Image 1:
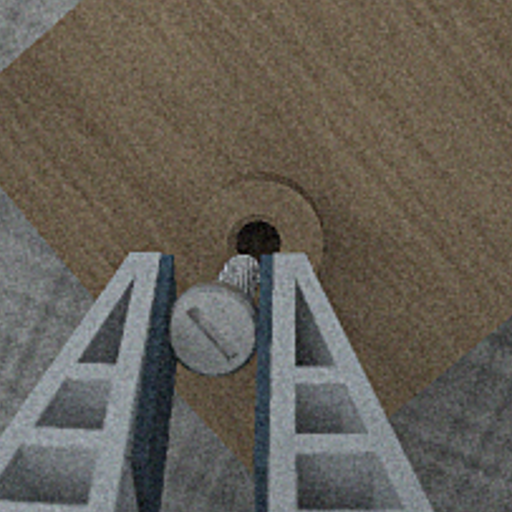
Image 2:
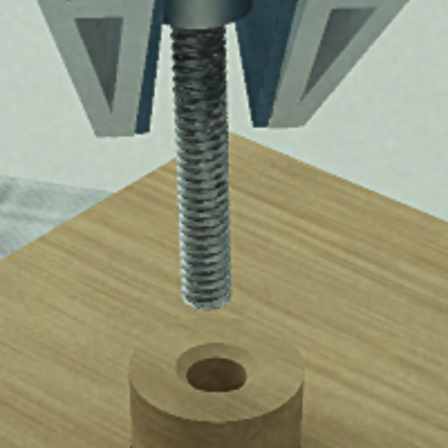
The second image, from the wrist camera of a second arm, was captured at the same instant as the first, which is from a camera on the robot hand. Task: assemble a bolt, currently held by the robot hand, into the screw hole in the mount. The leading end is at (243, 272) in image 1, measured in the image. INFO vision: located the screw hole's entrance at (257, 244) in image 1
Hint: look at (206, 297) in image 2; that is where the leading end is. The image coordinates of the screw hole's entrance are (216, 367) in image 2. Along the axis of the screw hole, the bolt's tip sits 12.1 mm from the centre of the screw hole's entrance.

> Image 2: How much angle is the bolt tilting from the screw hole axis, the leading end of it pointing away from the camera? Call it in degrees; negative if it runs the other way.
0

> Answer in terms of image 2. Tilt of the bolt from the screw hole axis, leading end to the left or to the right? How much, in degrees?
Right, 2°

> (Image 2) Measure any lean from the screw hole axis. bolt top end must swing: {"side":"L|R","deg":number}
{"side":"R","deg":2}

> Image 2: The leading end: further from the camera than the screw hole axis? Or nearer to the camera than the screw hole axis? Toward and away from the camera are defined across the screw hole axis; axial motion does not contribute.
Nearer

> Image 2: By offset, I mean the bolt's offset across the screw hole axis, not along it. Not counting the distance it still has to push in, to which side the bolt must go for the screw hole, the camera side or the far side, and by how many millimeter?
To the far side, 2.7 mm.
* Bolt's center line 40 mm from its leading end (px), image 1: (212, 332)
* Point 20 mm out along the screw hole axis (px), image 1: (250, 265)
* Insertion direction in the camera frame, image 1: [0.02, 0.04, 1.00]
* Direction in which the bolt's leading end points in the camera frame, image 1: [0.05, 0.05, 1.00]
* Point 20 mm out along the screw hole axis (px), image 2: (217, 228)
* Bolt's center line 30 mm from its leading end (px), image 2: (199, 61)
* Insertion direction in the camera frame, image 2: [-0.03, 0.76, 0.65]
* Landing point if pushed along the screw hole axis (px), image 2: (206, 380)
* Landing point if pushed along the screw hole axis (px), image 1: (247, 258)

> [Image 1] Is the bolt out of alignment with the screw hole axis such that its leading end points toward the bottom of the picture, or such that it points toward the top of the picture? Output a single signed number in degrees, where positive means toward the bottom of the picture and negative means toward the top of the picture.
0
